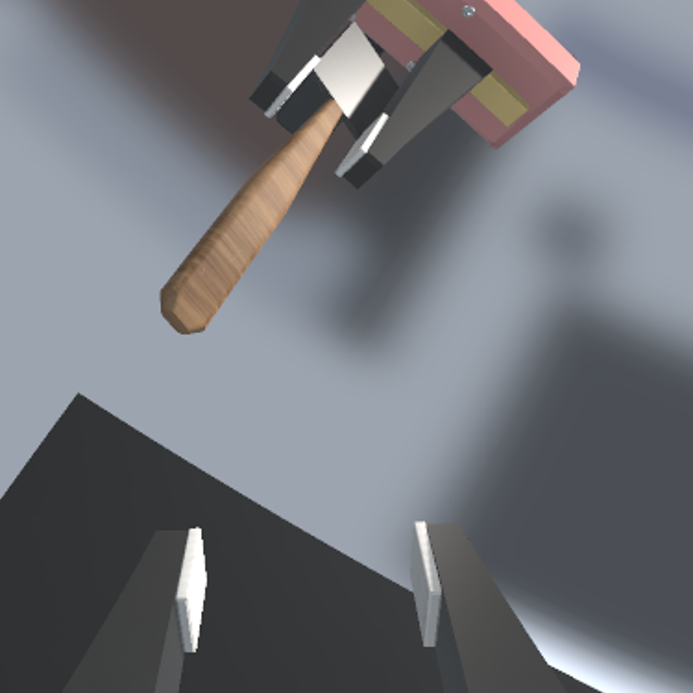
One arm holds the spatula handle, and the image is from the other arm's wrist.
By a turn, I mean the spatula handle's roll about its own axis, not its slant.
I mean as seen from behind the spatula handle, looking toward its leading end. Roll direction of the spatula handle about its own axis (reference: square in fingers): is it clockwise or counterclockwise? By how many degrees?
counterclockwise, 18.5°
